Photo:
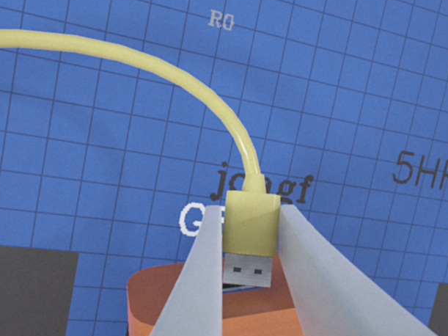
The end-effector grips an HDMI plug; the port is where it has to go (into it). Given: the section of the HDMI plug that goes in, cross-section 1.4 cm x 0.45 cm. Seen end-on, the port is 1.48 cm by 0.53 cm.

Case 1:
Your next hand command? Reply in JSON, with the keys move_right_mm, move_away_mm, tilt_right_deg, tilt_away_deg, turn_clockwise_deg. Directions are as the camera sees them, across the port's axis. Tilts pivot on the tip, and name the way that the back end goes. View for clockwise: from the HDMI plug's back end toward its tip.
{"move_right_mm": -2.4, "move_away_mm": 4.5, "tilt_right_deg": -5, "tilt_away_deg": -19, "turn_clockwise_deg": -16}

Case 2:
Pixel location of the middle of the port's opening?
x=237, y=285

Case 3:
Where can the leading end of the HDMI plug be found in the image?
x=245, y=284

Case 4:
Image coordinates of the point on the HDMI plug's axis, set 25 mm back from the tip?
x=252, y=200

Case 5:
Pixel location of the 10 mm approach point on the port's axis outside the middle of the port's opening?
x=237, y=254

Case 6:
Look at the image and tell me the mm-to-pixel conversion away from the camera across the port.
1.5

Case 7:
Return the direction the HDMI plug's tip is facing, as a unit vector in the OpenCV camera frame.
[-0.10, 0.98, -0.17]

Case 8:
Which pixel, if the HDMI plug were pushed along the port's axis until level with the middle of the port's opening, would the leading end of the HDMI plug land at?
x=245, y=292
